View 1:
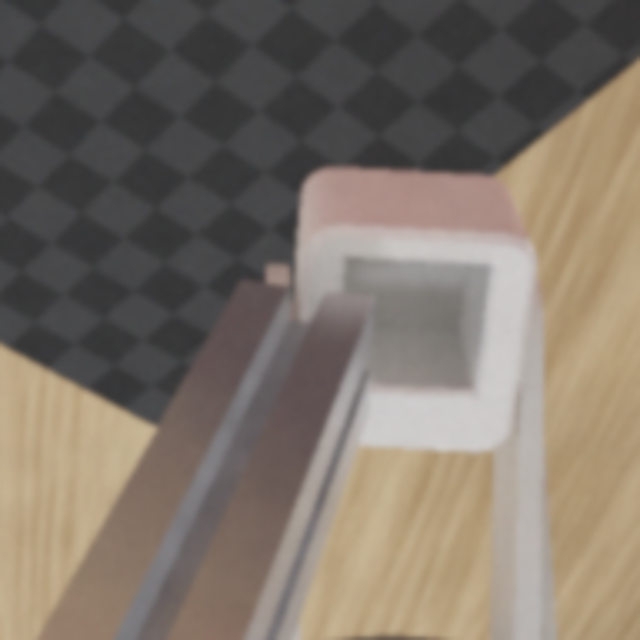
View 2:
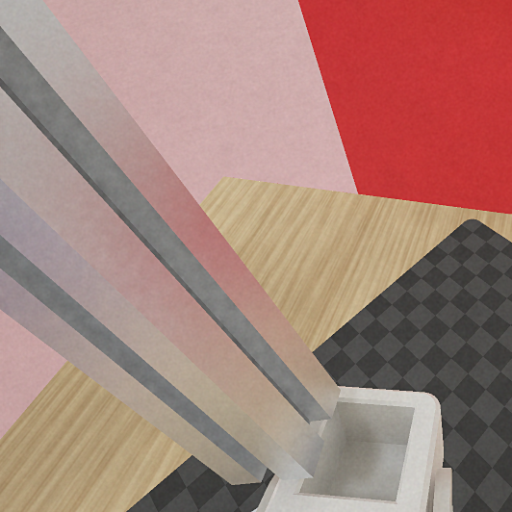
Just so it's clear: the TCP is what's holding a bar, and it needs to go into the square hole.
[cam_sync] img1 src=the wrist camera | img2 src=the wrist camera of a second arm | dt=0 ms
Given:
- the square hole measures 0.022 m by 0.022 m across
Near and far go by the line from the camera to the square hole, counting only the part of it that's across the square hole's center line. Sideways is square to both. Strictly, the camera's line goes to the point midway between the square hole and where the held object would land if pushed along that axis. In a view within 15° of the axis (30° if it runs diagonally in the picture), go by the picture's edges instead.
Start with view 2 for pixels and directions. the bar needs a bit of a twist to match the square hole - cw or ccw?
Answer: cw

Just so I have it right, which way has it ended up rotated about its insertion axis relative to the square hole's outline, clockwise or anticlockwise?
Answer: Anticlockwise

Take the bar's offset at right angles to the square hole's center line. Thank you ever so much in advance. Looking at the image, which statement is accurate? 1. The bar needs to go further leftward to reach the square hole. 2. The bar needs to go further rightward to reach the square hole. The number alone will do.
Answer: 2

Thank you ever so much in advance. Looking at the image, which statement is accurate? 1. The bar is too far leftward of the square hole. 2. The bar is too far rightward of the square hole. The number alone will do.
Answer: 1

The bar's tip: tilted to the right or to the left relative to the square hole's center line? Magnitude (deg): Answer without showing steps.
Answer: Right, 13 degrees

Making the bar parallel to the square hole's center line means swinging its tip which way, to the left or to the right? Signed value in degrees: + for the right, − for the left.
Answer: -13

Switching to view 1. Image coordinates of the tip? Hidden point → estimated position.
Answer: (306, 347)

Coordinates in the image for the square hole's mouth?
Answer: (412, 327)

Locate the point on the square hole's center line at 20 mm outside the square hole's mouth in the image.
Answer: (426, 398)

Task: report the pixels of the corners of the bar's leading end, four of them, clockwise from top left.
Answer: (241, 279), (375, 297), (369, 413), (241, 393)

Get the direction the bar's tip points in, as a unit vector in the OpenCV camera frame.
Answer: [0.25, -0.42, 0.87]

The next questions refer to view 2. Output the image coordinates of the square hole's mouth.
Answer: (361, 444)

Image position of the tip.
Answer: (290, 434)

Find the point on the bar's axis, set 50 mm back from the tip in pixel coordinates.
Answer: (142, 285)

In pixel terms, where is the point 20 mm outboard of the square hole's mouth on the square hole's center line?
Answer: (347, 394)

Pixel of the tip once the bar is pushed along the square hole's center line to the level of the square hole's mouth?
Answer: (295, 445)

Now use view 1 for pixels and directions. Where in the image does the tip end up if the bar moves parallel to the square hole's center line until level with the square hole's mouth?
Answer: (305, 330)
